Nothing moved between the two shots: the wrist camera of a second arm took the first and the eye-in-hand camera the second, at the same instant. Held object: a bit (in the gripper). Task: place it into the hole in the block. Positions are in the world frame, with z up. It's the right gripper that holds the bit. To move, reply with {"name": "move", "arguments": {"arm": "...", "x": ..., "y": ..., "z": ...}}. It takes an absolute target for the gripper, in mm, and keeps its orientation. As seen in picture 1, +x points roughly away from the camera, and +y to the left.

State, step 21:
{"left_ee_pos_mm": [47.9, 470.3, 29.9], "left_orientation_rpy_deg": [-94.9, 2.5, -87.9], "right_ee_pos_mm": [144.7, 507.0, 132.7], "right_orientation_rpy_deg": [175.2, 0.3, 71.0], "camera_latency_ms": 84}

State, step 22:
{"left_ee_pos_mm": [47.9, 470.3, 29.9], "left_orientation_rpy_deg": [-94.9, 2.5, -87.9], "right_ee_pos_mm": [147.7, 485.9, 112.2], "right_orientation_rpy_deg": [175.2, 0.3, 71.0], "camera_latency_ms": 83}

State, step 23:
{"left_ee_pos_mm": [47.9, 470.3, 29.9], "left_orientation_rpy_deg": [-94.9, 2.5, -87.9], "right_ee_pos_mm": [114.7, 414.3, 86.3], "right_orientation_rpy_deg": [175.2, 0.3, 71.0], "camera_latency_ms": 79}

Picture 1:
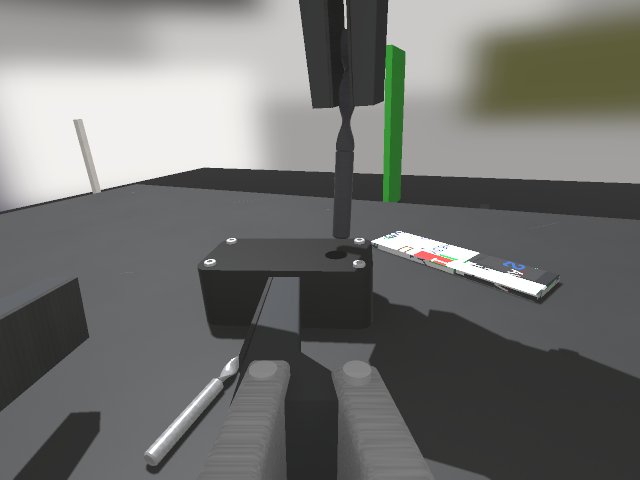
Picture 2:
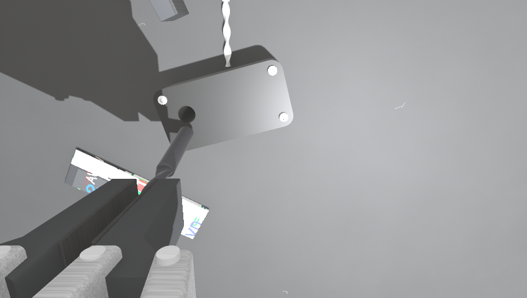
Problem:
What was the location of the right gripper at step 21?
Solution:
[144.7, 507.0, 132.7]
